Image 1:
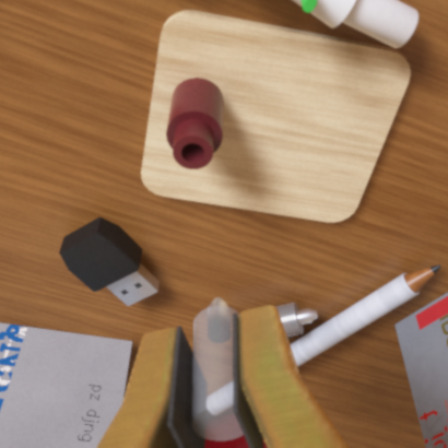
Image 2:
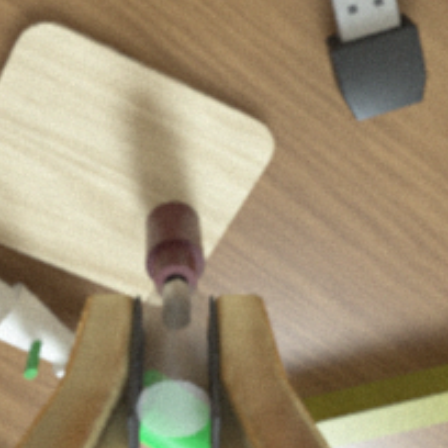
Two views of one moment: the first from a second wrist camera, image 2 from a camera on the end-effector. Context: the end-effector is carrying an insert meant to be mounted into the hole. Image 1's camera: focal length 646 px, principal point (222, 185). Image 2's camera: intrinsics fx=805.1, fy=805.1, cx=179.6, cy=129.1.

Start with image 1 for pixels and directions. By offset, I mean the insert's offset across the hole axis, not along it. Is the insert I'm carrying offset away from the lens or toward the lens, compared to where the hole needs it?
It's offset away from the lens.
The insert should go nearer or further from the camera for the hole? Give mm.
Nearer, 17.6 mm.
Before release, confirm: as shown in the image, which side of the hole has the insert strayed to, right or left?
Right
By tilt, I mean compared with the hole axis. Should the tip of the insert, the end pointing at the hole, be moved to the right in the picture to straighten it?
Yes
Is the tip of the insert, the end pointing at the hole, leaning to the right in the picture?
No
